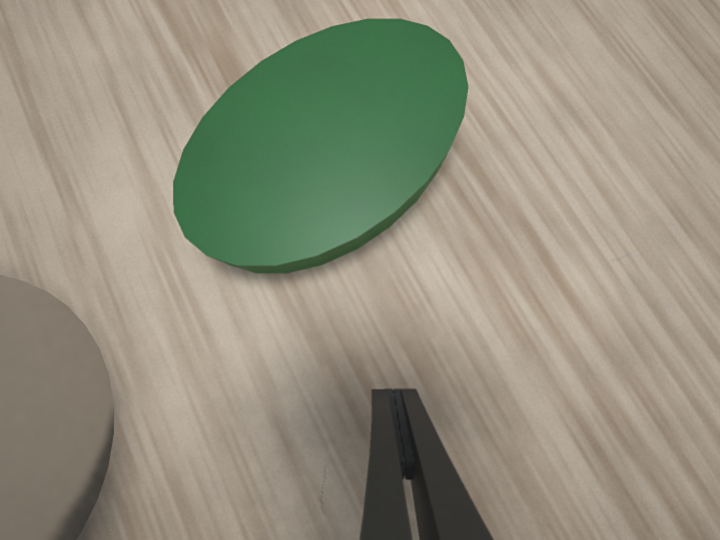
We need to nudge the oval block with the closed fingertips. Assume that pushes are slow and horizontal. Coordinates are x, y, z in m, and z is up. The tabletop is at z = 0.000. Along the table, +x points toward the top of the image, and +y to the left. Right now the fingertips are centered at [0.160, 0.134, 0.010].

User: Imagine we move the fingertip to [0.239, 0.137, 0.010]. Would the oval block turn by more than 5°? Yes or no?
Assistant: Yes

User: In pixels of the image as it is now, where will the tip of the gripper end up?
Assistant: [380, 165]

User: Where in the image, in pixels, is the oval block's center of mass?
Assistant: [327, 146]

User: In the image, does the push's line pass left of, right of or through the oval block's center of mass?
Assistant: Right of it

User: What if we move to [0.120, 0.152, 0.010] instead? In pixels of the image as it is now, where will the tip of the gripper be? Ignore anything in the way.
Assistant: [335, 538]
